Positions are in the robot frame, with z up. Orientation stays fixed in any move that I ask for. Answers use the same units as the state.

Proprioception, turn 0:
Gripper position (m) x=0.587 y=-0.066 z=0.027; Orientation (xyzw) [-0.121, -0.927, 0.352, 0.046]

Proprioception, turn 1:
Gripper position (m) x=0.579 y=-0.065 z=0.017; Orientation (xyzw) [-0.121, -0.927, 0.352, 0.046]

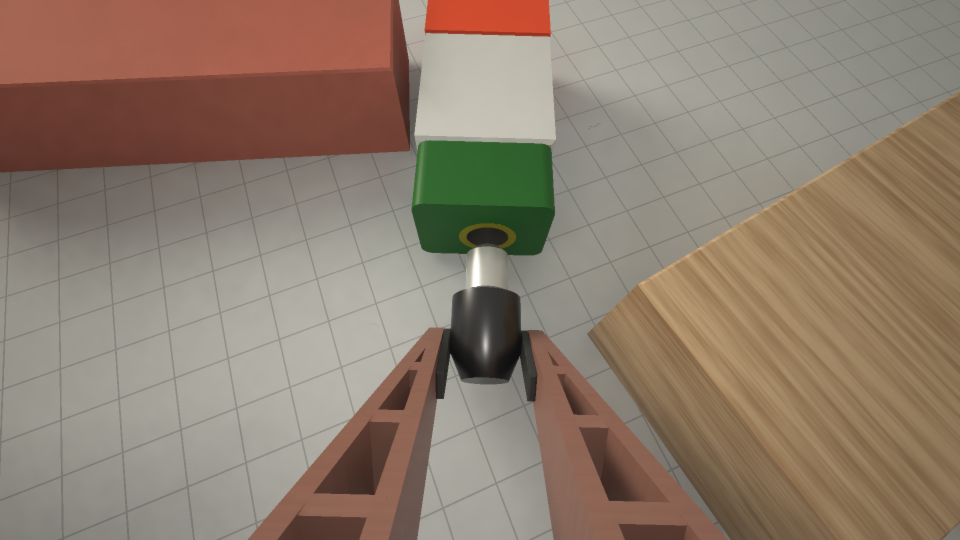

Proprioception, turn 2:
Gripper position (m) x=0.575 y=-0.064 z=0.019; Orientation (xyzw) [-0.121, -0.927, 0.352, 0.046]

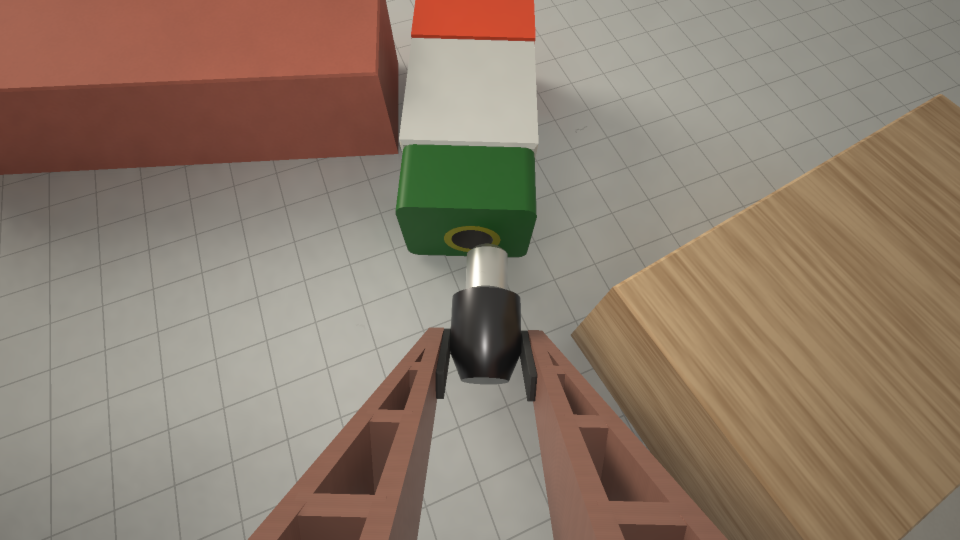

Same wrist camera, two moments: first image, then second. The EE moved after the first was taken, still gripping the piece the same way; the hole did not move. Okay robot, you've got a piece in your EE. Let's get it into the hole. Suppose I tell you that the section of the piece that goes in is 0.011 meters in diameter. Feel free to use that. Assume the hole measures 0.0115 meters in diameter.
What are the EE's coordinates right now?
x=0.575 y=-0.064 z=0.019
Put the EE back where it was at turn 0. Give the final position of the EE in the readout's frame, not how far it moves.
x=0.587 y=-0.066 z=0.027
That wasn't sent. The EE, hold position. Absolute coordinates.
x=0.575 y=-0.064 z=0.019
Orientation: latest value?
[-0.121, -0.927, 0.352, 0.046]
